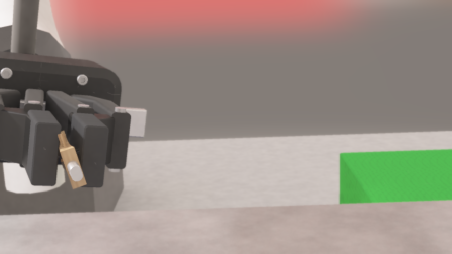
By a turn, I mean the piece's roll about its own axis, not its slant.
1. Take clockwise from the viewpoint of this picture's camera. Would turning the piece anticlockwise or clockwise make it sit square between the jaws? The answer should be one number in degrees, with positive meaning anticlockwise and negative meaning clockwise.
-23
